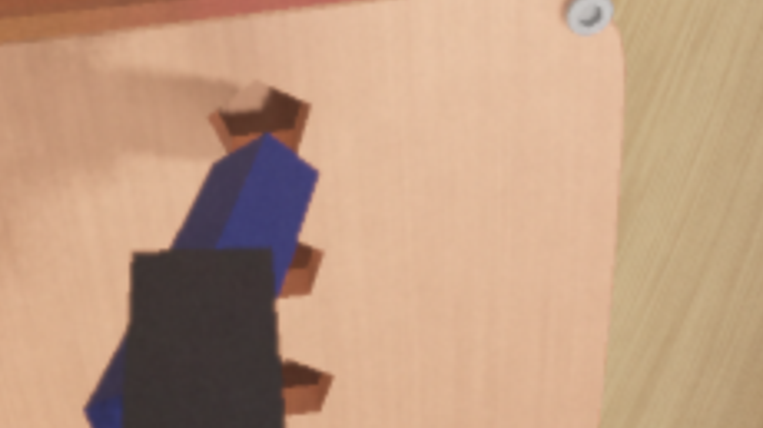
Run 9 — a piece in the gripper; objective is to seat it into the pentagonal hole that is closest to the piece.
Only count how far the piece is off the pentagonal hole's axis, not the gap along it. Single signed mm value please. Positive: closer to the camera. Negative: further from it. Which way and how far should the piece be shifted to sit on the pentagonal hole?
-1
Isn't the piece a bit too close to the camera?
Yes
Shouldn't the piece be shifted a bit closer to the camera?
No
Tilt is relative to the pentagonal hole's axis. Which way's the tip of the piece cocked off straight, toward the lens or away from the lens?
Away
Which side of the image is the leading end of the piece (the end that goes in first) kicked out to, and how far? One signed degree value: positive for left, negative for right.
-13°
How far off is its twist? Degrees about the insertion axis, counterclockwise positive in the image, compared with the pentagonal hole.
-6
